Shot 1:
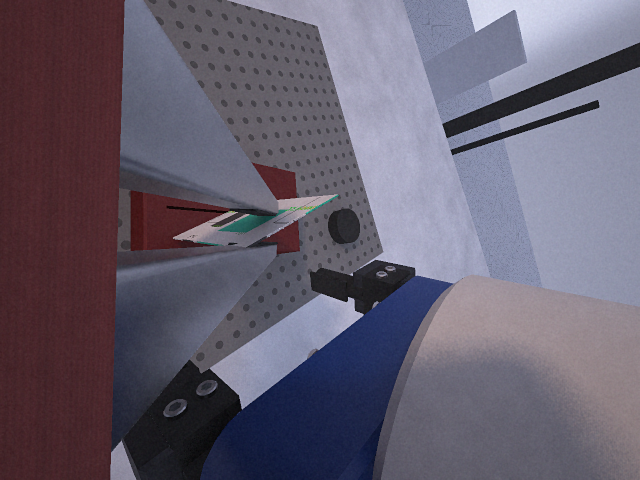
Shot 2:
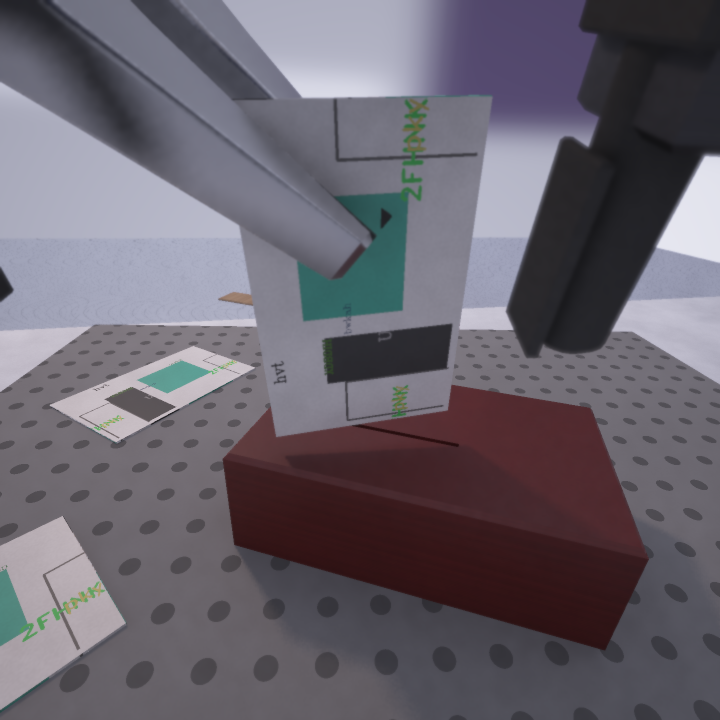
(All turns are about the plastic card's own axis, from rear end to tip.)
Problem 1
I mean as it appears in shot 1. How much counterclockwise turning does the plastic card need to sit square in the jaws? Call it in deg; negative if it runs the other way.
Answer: -28
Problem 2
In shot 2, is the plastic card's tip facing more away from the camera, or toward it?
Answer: Away
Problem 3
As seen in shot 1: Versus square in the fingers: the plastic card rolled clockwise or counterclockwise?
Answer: Counterclockwise
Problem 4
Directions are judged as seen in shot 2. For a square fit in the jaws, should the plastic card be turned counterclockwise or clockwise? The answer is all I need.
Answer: Clockwise
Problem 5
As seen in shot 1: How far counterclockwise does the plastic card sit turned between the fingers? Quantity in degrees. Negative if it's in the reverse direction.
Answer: 28
